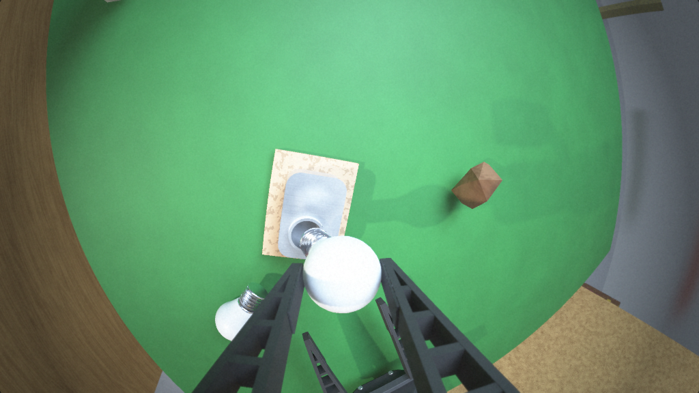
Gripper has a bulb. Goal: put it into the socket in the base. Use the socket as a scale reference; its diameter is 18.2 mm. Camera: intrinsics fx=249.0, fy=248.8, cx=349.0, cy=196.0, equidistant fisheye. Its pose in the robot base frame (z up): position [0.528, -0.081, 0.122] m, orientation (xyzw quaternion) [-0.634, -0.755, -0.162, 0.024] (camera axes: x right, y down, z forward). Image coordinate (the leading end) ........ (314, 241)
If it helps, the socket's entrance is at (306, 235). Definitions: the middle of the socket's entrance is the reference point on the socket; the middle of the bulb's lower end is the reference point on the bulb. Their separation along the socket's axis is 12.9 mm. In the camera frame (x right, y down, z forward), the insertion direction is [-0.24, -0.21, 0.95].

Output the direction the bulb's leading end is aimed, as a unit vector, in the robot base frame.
[0.03, -0.20, -0.98]

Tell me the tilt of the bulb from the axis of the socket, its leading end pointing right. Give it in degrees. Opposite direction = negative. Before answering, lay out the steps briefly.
Leading end at (314, 241)
50 mm back along its center line: (356, 291)
If it were straight, that would be at (330, 295)
The difference has a component of 26.7 px right
At about 2.76 px/mm, that's 26.7 / 2.76 = 9.7 mm
Its tail end leans asin(9.7 / 50) = 11° that way, so its leading end points left
Final answer: -11

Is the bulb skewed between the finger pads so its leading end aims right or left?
left

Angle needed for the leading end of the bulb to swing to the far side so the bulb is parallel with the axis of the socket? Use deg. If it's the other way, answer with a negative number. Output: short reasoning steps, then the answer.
Leading end at (314, 241)
50 mm back along its center line: (356, 291)
If it were straight, that would be at (330, 295)
The difference has a component of 5.0 px to the far side
At about 2.18 px/mm, that's 5.0 / 2.18 = 2.3 mm
Its tail end leans asin(2.3 / 50) = 3° that way, so its leading end points to the near side
Final answer: 3

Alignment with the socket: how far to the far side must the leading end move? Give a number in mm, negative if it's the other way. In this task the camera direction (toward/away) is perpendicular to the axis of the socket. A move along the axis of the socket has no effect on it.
0.6

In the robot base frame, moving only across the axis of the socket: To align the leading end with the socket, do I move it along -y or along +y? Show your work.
Move right ≈ -3.3 mm, along [-0.37, 0.93, 0.00]
Move to the far side ≈ 0.6 mm, along [0.93, 0.37, 0.00]
y: -3.3 × 0.93 + 0.6 × 0.37 = -2.8 mm
Final answer: -y

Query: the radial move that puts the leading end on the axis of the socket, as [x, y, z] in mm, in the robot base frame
[1.8, -2.8, 0.0]

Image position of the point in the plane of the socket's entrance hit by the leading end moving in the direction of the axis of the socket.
(311, 233)
